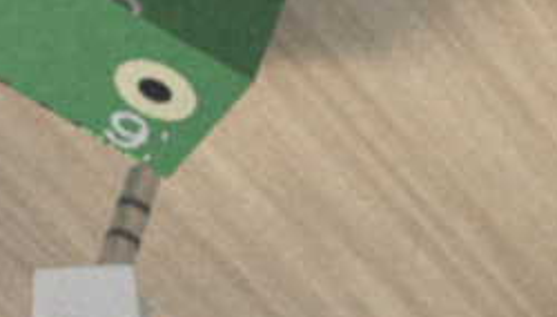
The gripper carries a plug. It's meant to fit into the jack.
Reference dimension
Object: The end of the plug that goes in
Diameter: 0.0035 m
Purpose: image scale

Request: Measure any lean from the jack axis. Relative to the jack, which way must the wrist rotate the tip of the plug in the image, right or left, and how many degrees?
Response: Right, 5 degrees

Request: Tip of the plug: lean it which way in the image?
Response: Right

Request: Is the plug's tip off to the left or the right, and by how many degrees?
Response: The left, 5°

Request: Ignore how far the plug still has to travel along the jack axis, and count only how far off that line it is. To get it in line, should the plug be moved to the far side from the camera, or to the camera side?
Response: To the camera side, 0.8 mm.

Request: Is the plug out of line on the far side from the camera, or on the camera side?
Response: On the far side from the camera, 0.8 mm.

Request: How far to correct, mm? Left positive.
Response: 2.5 mm
